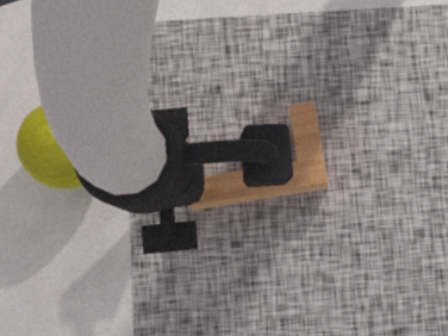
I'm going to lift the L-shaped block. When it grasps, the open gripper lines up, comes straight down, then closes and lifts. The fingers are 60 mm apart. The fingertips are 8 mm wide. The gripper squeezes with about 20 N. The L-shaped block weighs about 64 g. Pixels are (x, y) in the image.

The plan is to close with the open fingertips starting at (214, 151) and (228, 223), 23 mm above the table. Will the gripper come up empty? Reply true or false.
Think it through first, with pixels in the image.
Way in: clear.
The fingers overlap it by 8 mm from their tips.
Width at the pads: 20 mm
Once gripped, the pads press on it head-on.
Weight: about 64 g
Center of mass: (271, 170), 43 mm horizontally from the middle of where it's gripped
The pads can hold that.
Answer: false
